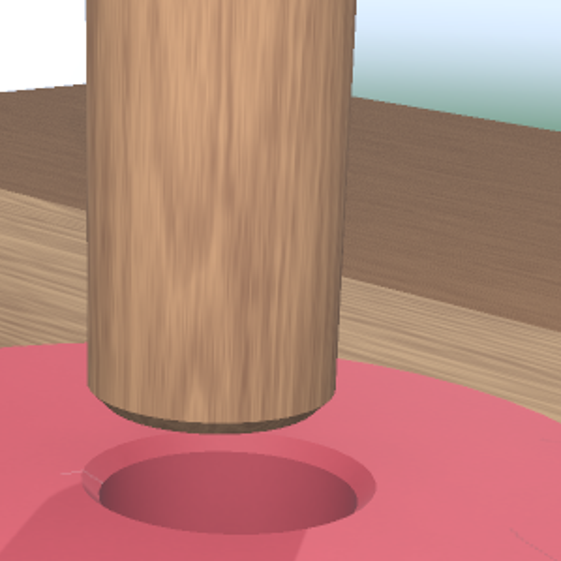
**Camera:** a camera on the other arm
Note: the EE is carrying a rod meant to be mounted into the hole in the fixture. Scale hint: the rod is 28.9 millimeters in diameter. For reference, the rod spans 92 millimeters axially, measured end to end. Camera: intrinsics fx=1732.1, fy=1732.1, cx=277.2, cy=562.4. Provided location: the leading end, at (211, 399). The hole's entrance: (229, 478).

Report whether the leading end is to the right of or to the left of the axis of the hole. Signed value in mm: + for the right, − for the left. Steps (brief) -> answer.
Leading end at (211, 399), hole at (229, 478)
Gap along the axis ≈ 7.2 mm
Pushed straight in, it lands at (210, 457)
Its miss has a component of 19.6 px to the left
Scale that way ≈ 8.59 px/mm
Offset = 19.6 / 8.59 = 2.3 mm
So: -2.3
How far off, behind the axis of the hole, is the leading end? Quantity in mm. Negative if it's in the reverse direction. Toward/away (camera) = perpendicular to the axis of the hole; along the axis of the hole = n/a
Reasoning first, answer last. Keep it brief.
Leading end at (211, 399), hole at (229, 478)
Gap along the axis ≈ 7.2 mm
Pushed straight in, it lands at (210, 457)
Its miss has a component of 20.4 px away from the viewer
Scale that way ≈ 2.95 px/mm
Offset = 20.4 / 2.95 = 6.9 mm
So: 6.9
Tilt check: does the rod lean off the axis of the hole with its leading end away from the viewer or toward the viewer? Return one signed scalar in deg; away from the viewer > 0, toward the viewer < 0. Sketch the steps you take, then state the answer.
Leading end at (211, 399)
30 mm back along its center line: (218, 138)
If it were straight, that would be at (218, 138)
The difference has a component of 0.0 px away from the viewer
At about 1.55 px/mm, that's 0.0 / 1.55 = 0.0 mm
Its top leans asin(0.0 / 30) = 0° that way
So: 0
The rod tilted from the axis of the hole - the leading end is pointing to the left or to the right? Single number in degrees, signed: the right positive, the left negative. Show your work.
Leading end at (211, 399)
30 mm back along its center line: (218, 138)
If it were straight, that would be at (218, 138)
The difference has a component of 0.0 px to the right
At about 9.11 px/mm, that's 0.0 / 9.11 = 0.0 mm
Its top leans asin(0.0 / 30) = 0° that way
So: 0
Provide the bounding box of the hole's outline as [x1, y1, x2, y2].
[99, 436, 358, 527]
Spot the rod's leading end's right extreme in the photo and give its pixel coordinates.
(317, 403)
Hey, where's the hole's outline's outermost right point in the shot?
(358, 482)
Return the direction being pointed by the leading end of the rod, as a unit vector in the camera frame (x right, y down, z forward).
[-0.04, 0.92, 0.39]
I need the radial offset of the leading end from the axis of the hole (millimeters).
7.3 mm
